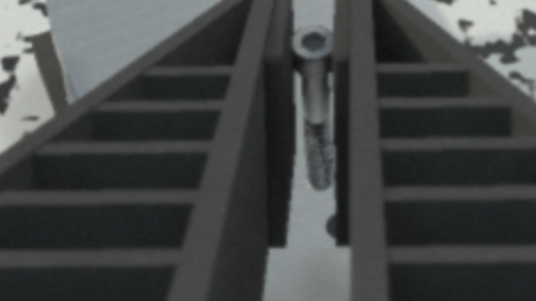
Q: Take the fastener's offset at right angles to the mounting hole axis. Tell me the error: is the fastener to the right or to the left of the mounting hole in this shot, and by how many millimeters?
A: To the left, 2.0 millimeters
